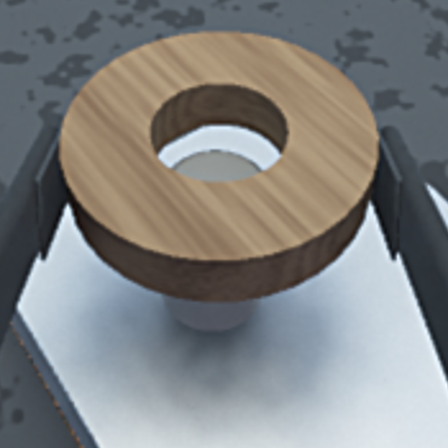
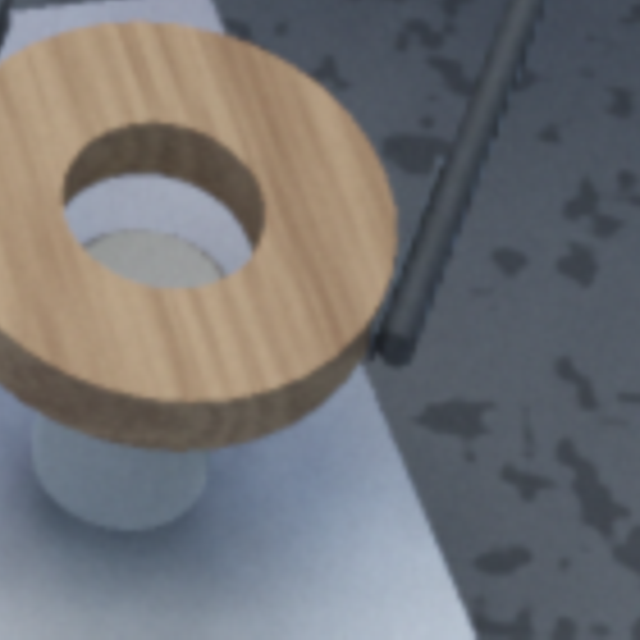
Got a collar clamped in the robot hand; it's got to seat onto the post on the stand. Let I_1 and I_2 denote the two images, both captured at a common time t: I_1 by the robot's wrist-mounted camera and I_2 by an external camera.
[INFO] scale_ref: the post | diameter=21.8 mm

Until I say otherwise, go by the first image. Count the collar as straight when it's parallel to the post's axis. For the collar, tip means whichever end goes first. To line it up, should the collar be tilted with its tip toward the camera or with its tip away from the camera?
Tilt it 5.1° with its tip away from the camera.
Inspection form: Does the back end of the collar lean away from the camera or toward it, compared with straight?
The back end leans 5.1° away from the camera.
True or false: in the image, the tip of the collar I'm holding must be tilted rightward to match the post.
False
